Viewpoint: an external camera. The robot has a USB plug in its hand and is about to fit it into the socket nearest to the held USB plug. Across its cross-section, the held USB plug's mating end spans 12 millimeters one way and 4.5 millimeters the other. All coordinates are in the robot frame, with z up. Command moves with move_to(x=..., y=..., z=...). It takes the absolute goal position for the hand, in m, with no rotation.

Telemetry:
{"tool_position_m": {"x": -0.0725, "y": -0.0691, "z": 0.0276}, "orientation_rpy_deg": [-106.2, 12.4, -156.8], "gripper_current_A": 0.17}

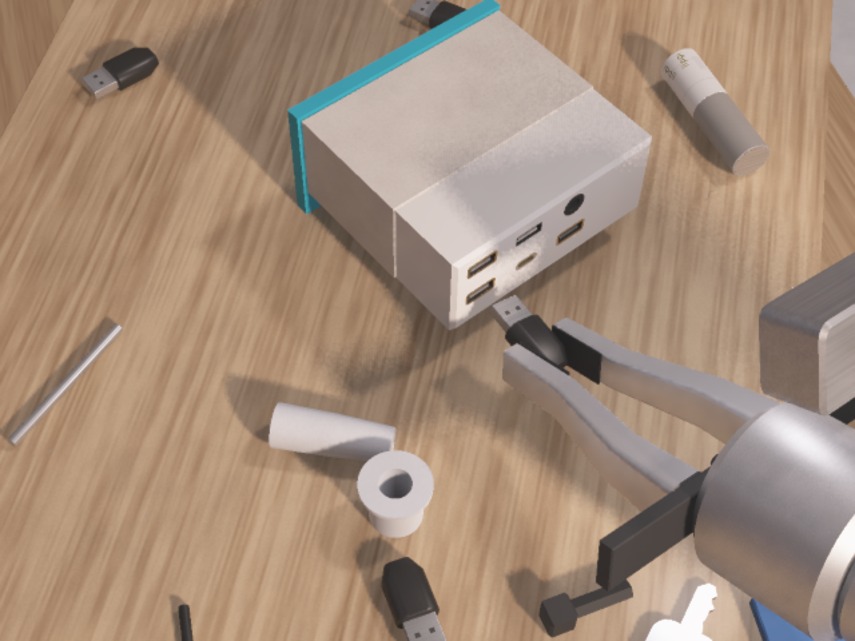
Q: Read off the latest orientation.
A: [-106.2, 12.4, -156.8]

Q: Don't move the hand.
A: move_to(x=-0.0725, y=-0.0691, z=0.0276)
